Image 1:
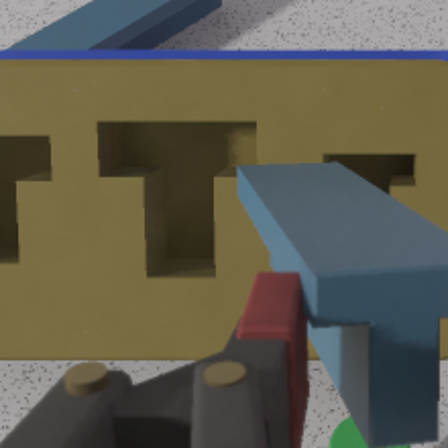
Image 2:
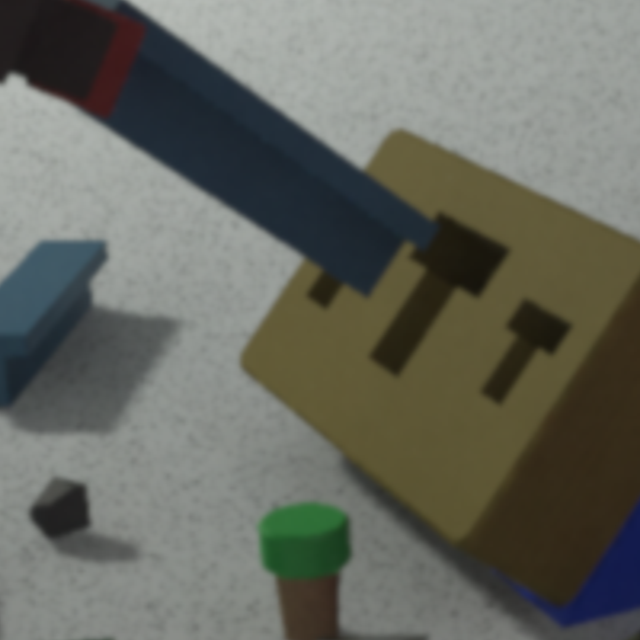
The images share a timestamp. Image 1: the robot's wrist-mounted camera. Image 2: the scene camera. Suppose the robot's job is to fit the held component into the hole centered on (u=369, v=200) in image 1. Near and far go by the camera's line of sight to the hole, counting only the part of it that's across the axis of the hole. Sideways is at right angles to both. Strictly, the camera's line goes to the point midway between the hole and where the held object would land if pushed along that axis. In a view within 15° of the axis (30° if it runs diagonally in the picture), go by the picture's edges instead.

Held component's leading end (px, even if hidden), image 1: (288, 213)
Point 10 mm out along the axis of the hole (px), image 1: (368, 206)
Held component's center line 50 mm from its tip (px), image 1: (325, 258)
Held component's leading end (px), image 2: (385, 251)
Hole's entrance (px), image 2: (519, 354)
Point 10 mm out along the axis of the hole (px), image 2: (490, 335)
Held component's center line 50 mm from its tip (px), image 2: (250, 158)
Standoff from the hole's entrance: 37.4 mm
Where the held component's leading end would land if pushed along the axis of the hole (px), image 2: (492, 324)
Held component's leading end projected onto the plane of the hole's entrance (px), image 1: (303, 190)

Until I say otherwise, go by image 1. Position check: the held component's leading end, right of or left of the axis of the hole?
Left

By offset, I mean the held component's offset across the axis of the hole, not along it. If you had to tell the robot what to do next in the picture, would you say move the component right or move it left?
I'd say move it right.

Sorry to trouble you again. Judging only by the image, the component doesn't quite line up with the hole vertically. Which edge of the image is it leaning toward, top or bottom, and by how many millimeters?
Top, 2.9 mm

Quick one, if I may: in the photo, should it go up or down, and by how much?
Down, 2.9 mm

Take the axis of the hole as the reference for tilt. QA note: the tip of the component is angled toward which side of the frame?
Left

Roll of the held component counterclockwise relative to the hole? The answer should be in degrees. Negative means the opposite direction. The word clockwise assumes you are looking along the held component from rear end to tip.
0
